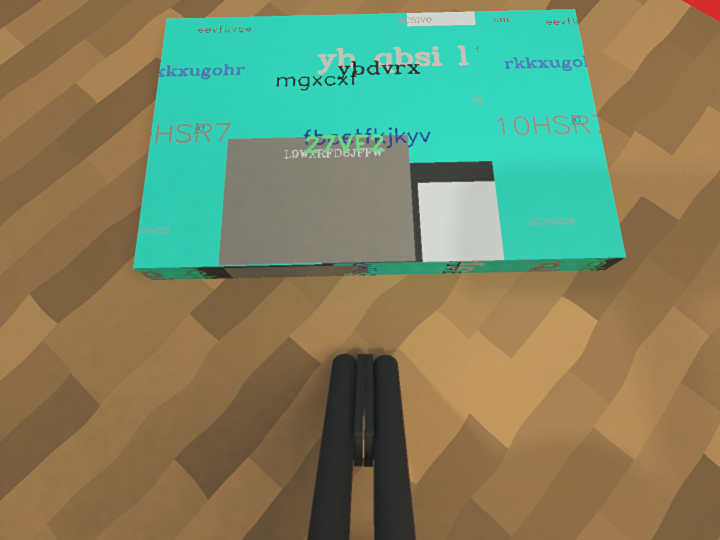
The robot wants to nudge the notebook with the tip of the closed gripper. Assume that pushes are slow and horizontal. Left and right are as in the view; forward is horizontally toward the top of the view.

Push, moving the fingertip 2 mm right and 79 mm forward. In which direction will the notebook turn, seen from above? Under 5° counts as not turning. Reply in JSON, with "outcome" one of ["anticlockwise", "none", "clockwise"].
{"outcome": "none"}
